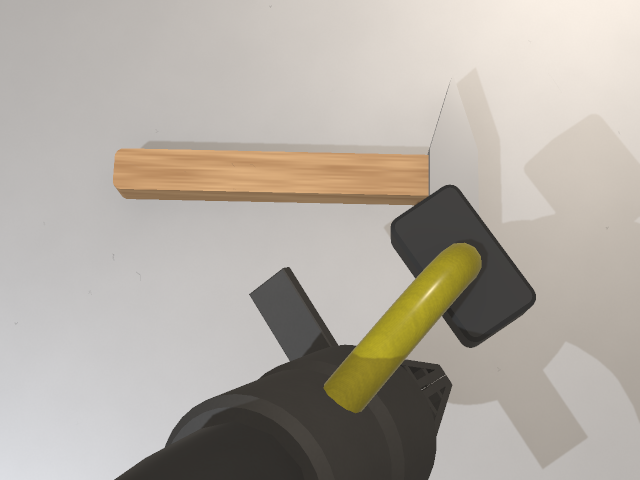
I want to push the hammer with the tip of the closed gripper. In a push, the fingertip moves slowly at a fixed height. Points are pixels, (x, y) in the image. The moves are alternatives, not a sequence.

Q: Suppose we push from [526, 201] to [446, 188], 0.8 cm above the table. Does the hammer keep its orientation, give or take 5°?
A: Yes

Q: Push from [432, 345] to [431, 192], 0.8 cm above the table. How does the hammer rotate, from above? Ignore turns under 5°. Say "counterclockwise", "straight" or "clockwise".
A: straight

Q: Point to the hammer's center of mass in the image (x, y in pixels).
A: [432, 184]

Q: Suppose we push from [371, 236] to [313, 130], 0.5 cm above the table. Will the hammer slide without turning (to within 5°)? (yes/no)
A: no

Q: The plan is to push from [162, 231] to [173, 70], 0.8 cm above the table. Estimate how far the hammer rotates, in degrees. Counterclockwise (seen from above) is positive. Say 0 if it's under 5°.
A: -28

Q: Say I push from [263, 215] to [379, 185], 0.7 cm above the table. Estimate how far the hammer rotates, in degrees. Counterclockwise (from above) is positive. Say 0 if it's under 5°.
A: -18
